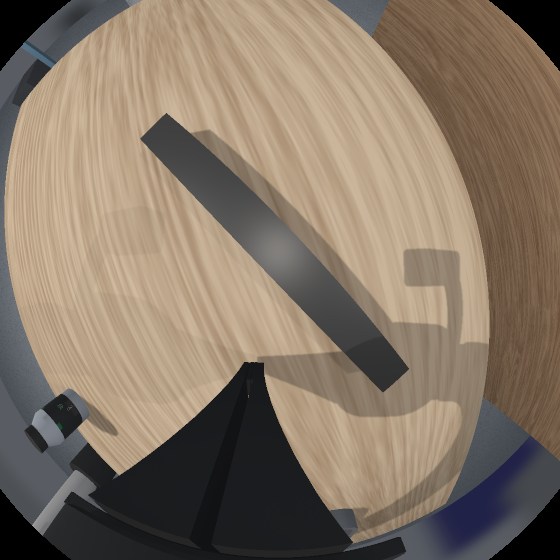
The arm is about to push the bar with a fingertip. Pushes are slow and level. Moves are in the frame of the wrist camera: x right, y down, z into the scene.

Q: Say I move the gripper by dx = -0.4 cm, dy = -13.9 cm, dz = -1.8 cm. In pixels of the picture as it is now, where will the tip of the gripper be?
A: (246, 148)

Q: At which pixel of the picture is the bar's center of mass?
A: (276, 249)

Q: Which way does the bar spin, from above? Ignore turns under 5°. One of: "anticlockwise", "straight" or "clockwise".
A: clockwise

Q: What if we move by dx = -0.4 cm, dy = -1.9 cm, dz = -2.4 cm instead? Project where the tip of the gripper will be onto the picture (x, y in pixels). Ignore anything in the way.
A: (240, 354)

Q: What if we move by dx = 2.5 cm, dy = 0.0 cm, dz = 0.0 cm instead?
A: (293, 369)
